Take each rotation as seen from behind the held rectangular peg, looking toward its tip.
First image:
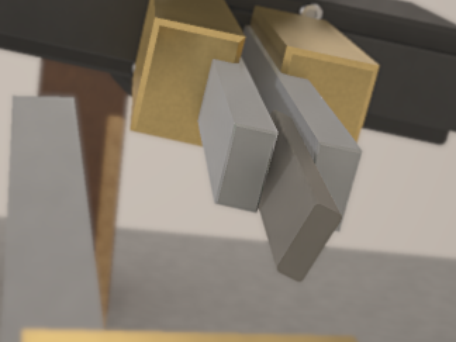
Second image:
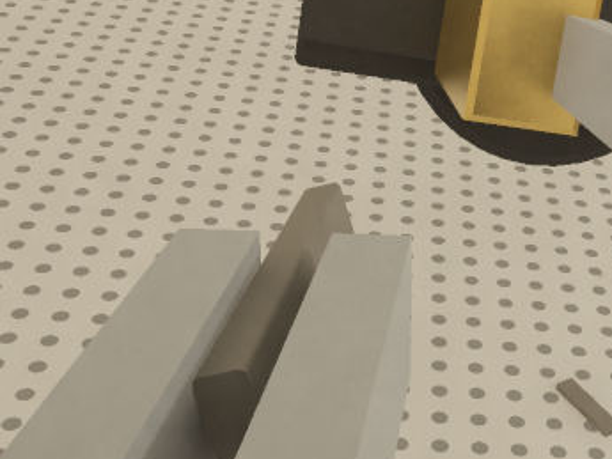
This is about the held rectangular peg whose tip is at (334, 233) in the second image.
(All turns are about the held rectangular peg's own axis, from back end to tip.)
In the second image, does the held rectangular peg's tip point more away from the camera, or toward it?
Away
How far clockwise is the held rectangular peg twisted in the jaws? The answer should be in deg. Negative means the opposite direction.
-15
